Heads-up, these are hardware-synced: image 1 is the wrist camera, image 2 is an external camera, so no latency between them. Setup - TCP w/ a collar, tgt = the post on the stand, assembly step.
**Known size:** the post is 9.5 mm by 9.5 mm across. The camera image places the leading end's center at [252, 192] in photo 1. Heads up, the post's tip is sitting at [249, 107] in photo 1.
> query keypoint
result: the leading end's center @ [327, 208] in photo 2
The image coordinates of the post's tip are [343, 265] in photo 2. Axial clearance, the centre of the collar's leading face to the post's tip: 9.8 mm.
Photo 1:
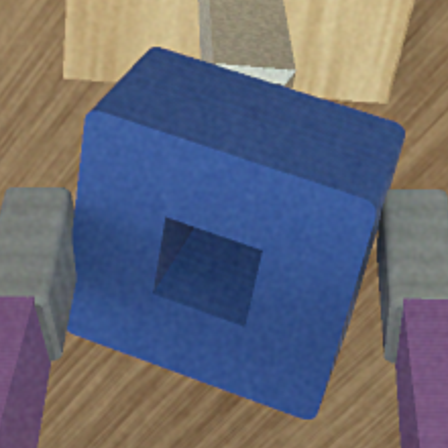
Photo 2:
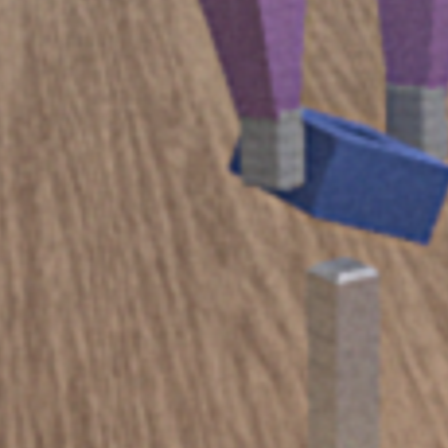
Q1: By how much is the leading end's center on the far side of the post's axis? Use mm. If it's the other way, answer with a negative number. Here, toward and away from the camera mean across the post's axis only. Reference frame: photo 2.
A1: +3.4
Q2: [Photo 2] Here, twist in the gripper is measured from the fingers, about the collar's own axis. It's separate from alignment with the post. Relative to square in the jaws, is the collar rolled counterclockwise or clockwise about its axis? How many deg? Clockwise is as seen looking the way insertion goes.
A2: Clockwise, 11 degrees
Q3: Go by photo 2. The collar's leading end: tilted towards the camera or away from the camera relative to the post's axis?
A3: Towards
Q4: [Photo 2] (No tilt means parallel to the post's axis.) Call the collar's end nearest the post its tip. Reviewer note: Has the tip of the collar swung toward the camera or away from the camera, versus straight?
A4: The tip has swung 11° toward the camera.
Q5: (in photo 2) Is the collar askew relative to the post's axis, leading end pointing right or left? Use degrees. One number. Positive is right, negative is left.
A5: -20
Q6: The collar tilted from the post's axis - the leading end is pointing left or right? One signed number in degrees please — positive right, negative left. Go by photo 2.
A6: -20
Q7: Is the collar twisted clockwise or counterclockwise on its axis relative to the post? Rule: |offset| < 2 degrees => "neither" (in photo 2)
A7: neither
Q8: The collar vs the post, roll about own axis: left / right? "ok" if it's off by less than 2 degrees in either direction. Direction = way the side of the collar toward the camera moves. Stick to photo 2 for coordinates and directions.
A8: ok
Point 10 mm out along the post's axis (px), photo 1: [255, 161]
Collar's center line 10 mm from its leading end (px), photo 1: [222, 244]
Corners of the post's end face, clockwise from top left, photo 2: [315, 263], [346, 256], [370, 266], [339, 274]
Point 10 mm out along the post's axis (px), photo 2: [343, 213]
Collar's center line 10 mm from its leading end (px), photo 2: [345, 156]
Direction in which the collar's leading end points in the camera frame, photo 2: [-0.34, 0.93, 0.15]
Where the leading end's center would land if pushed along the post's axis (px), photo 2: [327, 258]
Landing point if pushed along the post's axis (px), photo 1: [246, 138]
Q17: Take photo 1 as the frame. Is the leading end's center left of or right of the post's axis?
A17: Left
